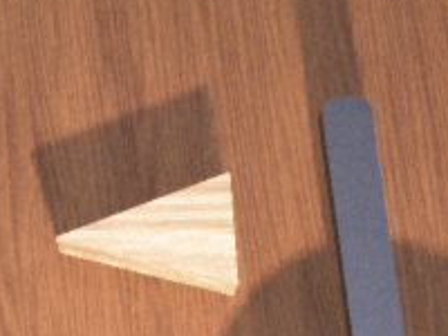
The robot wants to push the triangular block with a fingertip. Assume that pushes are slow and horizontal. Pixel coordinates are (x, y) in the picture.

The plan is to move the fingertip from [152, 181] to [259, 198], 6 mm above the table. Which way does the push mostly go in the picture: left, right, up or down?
right

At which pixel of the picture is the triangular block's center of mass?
[173, 238]

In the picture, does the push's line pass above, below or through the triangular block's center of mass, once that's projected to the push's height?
Above it

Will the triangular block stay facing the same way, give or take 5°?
No
